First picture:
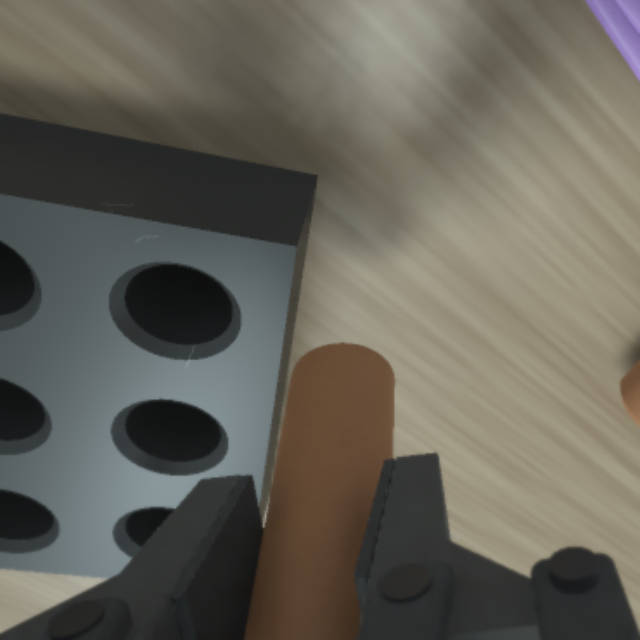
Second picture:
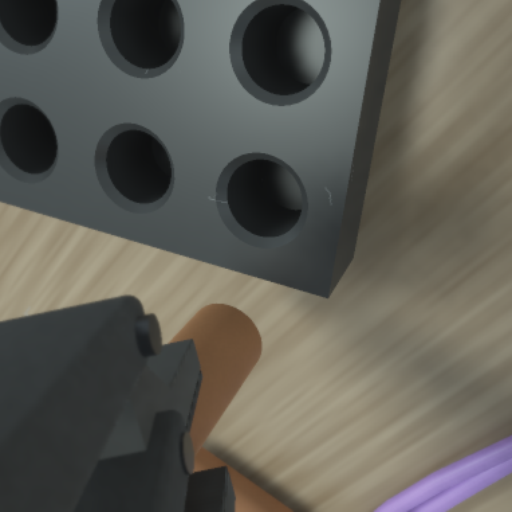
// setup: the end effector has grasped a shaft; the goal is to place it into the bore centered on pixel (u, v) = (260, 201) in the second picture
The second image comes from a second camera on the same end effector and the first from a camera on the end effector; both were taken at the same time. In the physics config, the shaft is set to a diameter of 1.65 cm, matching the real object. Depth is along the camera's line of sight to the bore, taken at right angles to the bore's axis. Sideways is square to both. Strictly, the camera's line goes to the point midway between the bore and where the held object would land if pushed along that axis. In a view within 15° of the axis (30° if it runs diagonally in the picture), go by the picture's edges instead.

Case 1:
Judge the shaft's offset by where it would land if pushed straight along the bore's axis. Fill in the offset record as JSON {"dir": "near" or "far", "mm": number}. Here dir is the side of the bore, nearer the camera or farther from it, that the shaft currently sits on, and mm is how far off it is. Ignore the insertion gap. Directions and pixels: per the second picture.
{"dir": "far", "mm": 24.0}

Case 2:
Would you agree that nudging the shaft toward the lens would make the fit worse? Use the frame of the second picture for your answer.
No

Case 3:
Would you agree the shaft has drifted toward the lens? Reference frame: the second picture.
No

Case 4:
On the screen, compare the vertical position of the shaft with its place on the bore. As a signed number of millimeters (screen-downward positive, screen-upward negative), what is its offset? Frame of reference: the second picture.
+15.4 mm

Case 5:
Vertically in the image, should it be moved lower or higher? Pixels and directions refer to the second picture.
Higher
